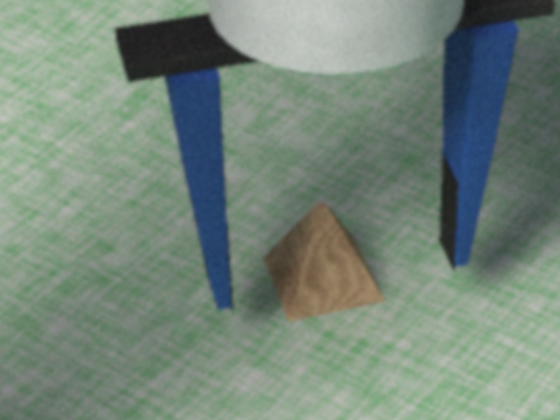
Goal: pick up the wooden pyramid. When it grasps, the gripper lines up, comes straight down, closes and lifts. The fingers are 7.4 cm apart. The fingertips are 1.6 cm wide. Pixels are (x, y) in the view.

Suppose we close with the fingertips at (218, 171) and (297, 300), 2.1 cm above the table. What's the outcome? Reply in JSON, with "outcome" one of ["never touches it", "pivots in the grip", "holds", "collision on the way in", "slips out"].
{"outcome": "never touches it"}
